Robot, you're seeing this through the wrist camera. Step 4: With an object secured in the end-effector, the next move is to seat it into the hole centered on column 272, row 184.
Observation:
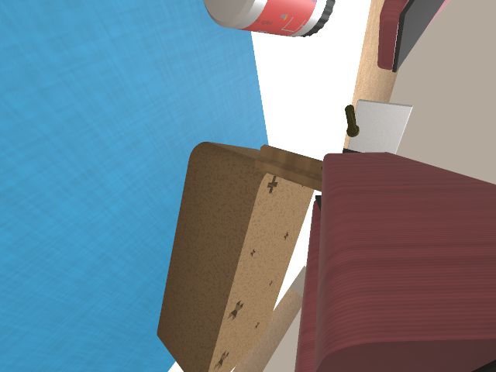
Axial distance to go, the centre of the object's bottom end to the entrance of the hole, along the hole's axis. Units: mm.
10.0 mm

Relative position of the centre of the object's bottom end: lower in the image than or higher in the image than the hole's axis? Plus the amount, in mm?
9.0 mm higher

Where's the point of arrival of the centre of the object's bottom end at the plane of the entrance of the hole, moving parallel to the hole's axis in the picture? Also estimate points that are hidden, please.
(240, 150)

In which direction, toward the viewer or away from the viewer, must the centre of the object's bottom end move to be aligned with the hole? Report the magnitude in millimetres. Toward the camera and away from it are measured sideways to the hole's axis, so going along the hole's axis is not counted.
34.2 mm away

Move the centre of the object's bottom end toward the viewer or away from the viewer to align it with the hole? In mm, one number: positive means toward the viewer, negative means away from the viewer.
-34.2

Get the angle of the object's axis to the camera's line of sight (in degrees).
65

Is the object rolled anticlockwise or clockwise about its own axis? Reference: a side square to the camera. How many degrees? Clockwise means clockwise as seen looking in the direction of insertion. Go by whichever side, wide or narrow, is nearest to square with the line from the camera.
33 degrees anticlockwise

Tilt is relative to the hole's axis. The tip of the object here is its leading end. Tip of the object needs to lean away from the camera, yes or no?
Yes

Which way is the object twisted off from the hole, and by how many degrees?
Counterclockwise, 26°

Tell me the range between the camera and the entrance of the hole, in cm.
11.2 cm

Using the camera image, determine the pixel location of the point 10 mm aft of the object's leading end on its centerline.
(287, 165)

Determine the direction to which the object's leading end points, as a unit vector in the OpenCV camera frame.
[-0.84, -0.33, 0.44]

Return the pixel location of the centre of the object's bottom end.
(261, 157)

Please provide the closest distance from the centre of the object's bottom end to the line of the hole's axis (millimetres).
35.4

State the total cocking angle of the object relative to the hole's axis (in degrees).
8
